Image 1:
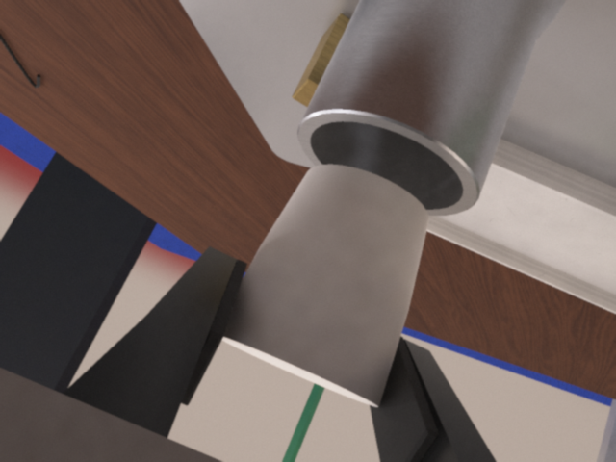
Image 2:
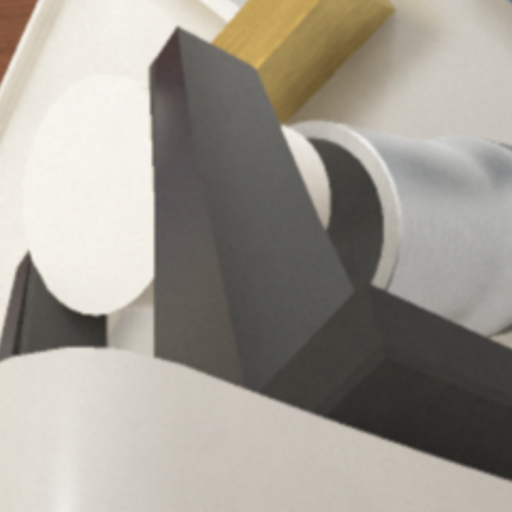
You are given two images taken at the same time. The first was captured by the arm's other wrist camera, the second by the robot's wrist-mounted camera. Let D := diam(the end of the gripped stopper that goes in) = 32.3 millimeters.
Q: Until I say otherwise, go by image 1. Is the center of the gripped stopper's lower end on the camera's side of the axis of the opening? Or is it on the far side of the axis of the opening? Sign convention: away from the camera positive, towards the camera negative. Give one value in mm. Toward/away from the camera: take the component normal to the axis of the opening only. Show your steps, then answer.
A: Image 1: leading end at [365, 200], opening at [383, 169]
Image 2: leading end at [264, 204], opening at [304, 232]
Let g be the gap along the axis, d the offset away from image 1's camera, and s the offset to the right in image 1
s ≈ -0.9 mm
In image 1 it looks 7.3 mm out along the axis: 0.91 g + 0.41 d = 7.3
In image 2 it looks -4.3 mm across the axis (down is positive): -0.53 d + 0.85 s = -4.3
Solving: g = 5.0 mm, d = 6.7 mm
Answer: 6.7
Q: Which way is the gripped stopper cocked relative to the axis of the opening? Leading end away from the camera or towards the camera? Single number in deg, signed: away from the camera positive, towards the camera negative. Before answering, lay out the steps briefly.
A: Leading end at [365, 200]
30 mm back along its center line: [311, 331]
If it were straight, that would be at [309, 331]
The difference has a component of 0.3 px towards the camera
At about 0.51 px/mm, that's 0.3 / 0.51 = 0.6 mm
Its tail end leans asin(0.6 / 30) = 1° that way, so its leading end points away from the camera
Answer: 1
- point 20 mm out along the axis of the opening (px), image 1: [346, 257]
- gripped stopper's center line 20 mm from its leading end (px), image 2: [182, 199]
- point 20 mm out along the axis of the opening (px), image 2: [226, 227]
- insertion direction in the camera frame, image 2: [0.75, 0.13, 0.65]
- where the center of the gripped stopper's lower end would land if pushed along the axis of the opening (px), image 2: [283, 206]
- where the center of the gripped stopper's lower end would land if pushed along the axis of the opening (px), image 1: [374, 179]
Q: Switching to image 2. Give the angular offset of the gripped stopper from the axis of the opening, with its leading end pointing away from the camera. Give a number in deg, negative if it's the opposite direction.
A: 1
